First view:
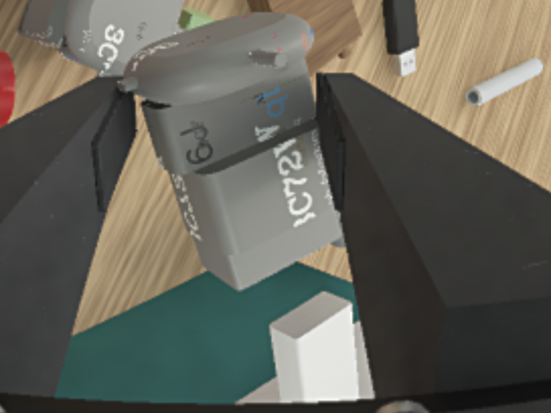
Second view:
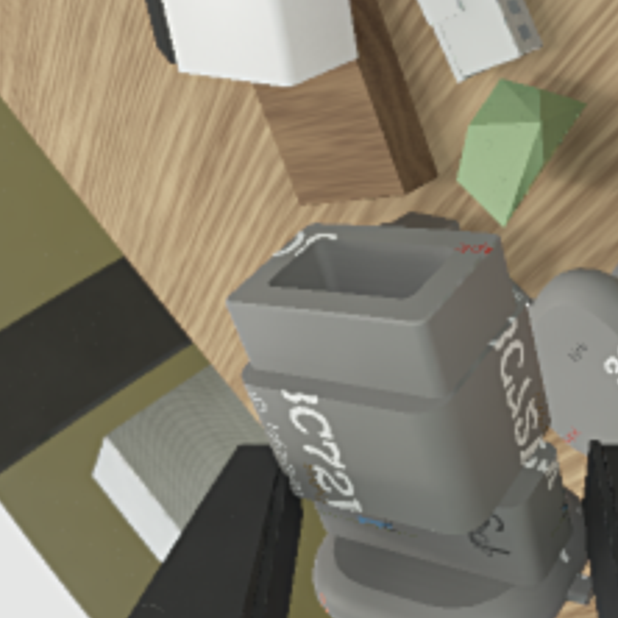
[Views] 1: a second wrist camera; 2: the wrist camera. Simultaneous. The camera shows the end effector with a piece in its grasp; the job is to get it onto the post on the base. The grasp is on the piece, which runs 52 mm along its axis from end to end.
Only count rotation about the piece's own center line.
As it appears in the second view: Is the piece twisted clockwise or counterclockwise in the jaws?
Clockwise
